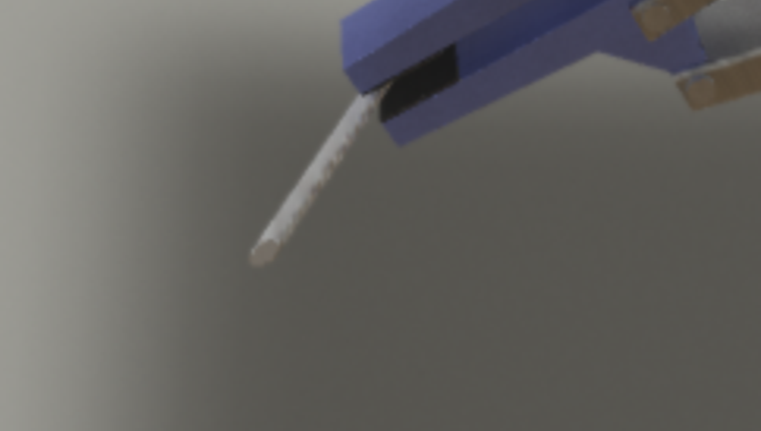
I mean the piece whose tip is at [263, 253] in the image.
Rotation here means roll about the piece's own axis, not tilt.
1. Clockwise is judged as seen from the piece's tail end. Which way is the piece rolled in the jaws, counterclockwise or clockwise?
Clockwise
